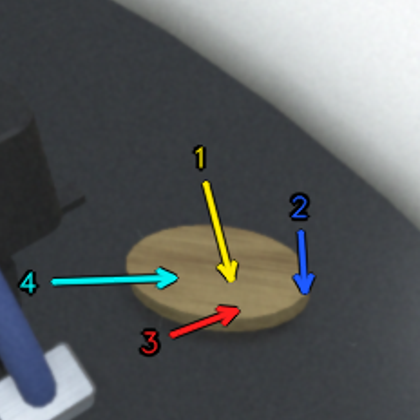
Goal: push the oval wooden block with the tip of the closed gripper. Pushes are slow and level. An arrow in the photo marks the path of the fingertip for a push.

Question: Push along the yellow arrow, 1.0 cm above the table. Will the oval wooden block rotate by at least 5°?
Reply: Yes
